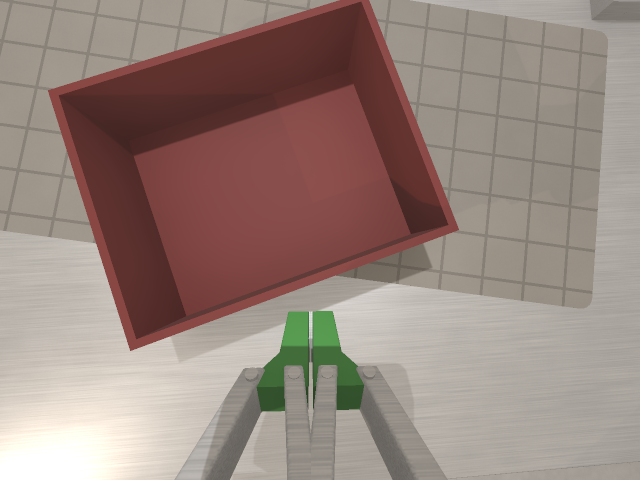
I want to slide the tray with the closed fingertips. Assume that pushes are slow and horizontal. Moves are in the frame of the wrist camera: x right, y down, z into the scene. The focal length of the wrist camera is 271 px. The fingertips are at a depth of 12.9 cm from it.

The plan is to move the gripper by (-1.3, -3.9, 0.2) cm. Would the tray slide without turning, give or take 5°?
Yes.

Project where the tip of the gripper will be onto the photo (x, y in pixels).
(284, 242)
